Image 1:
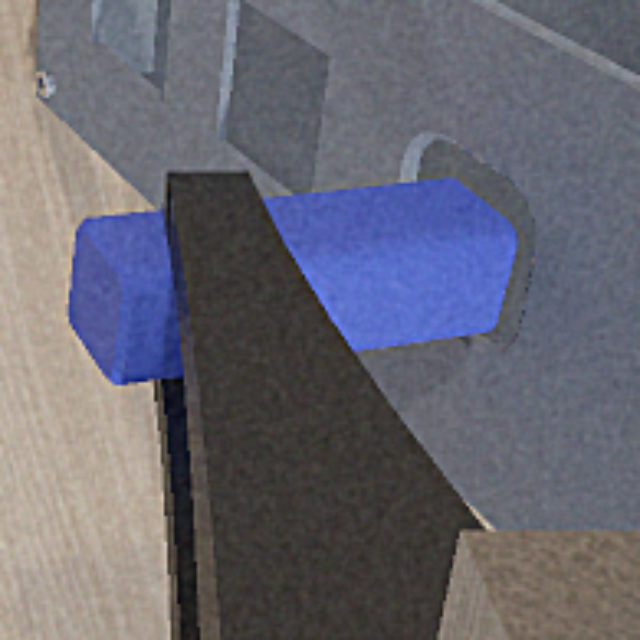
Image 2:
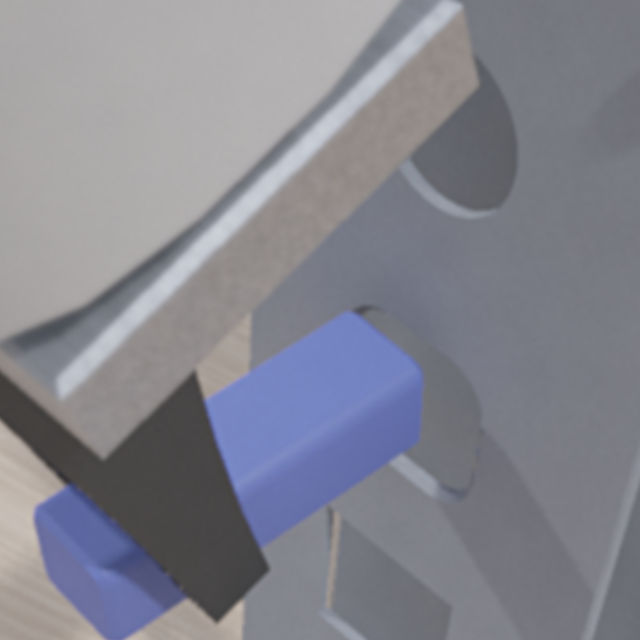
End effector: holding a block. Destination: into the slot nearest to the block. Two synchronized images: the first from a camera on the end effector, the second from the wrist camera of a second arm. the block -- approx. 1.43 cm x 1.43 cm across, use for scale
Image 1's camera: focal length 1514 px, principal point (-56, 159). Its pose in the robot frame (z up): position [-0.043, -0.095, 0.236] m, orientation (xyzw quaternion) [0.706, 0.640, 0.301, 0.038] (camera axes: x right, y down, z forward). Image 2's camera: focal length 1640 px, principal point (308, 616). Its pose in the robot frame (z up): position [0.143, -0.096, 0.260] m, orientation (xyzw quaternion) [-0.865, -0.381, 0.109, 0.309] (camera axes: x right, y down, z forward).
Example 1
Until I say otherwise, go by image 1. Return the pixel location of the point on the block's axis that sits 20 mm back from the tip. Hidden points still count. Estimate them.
(318, 273)
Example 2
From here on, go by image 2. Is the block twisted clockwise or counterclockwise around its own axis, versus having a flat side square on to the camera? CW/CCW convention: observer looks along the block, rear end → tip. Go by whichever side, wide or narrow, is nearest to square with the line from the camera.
counterclockwise
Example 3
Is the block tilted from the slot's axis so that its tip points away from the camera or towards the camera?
towards
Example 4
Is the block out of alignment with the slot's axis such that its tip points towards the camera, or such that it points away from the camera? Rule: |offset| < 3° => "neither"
towards
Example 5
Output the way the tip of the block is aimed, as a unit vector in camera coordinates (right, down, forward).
[0.76, -0.54, 0.36]
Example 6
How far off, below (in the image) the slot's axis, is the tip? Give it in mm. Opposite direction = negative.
-5
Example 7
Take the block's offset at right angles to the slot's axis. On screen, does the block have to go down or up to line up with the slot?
Down
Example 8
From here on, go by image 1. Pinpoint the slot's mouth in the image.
(458, 242)
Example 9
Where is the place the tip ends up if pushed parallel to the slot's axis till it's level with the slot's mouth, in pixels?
(491, 249)
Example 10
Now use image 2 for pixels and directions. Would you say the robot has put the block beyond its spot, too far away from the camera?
No
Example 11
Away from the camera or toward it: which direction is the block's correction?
Away from the camera.
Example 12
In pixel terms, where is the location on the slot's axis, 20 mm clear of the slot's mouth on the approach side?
(289, 484)
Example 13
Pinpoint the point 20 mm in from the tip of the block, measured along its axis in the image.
(258, 458)
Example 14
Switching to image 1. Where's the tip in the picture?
(474, 253)
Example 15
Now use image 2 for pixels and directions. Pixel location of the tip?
(386, 375)
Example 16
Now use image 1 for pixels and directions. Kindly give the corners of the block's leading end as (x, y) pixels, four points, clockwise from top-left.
(453, 179), (520, 232), (495, 328), (432, 271)
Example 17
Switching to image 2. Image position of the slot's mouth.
(408, 406)
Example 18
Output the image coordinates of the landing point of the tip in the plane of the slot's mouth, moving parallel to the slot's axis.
(400, 366)
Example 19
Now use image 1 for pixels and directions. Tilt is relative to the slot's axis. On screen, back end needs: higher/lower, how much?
Lower, 6°
